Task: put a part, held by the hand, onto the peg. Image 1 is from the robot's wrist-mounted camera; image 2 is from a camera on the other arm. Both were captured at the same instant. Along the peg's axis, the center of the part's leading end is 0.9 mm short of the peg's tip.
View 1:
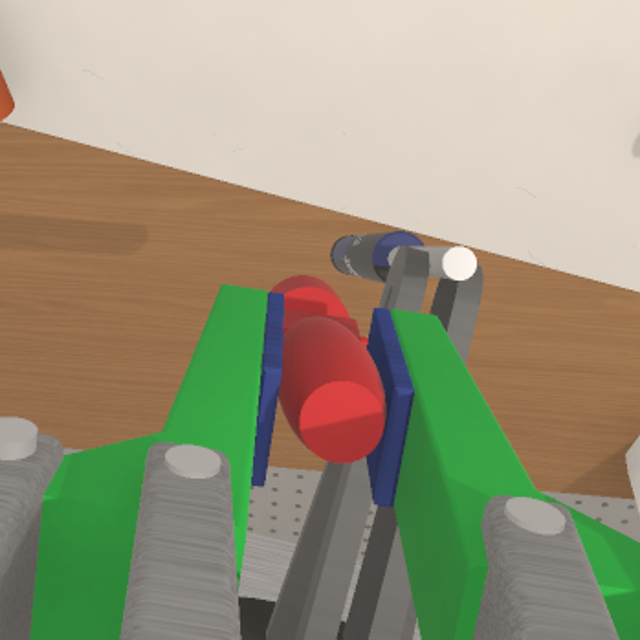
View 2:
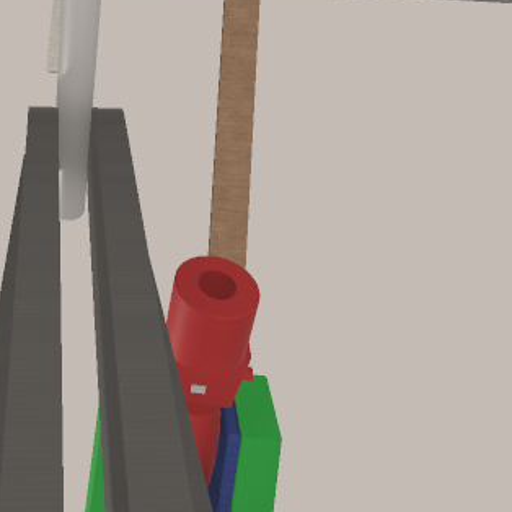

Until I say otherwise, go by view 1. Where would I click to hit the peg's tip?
(459, 263)
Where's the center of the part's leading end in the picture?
(302, 314)
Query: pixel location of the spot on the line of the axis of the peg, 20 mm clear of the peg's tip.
(490, 265)
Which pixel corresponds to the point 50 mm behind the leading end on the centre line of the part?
(332, 395)
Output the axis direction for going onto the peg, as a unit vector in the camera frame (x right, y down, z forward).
[0.03, 0.04, 1.00]
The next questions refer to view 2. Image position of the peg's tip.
(68, 208)
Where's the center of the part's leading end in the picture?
(217, 284)
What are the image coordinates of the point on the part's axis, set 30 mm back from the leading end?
(189, 410)
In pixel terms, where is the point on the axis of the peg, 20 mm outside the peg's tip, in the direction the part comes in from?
(63, 283)
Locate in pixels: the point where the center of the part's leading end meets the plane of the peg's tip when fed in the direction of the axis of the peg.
(218, 280)
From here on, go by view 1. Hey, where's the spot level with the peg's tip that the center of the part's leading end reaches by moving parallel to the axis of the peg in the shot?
(302, 314)
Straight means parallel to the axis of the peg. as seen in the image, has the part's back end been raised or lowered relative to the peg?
it's been lowered.
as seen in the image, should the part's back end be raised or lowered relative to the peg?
it should be raised.
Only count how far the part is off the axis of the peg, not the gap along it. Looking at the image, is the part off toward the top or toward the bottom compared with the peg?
It's off toward the bottom of the image.
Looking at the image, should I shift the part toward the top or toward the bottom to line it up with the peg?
Shift it toward the top of the image.
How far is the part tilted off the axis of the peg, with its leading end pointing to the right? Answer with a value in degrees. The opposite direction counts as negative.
0
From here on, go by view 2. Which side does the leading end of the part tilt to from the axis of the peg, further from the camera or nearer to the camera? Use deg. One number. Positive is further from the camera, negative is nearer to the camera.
+7
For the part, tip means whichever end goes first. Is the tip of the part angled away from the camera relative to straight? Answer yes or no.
yes
